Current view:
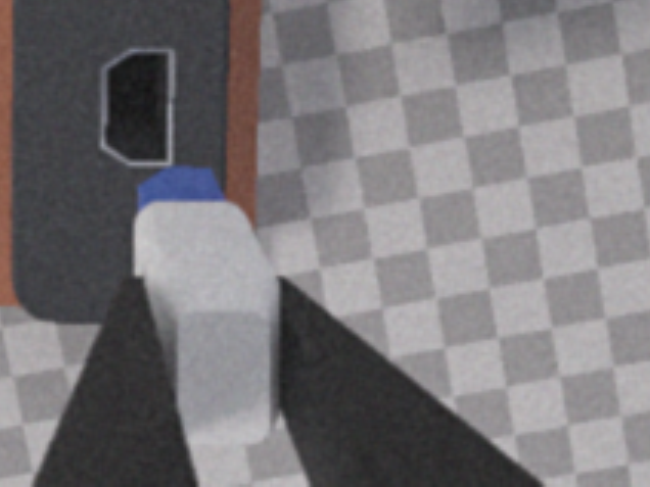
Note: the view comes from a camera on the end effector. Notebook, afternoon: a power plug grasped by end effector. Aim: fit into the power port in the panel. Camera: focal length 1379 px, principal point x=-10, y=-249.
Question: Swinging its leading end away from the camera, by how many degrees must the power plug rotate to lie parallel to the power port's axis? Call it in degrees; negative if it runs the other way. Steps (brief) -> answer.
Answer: If it were straight, the power plug would be seen about 28° from end-on
It's seen about 20° from end-on
Its tail end leans 28 - 20 = 8° towards the camera, so its leading end points away from the camera
Final answer: -8
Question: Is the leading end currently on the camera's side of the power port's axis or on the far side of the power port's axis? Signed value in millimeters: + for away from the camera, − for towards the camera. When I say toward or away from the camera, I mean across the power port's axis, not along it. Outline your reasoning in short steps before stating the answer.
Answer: Leading end at x=173, y=231, power port at x=137, y=107
Gap along the axis ≈ 29.4 mm
Pushed straight in, it lands at x=151, y=140
Its miss has a component of 34.7 px away from the camera
Scale that way ≈ 6.15 px/mm
Offset = 34.7 / 6.15 = 5.6 mm
Final answer: 5.6
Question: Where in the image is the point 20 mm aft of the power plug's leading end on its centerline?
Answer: x=193, y=290
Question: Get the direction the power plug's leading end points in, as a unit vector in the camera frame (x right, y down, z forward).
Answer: [0.01, 0.00, 1.00]
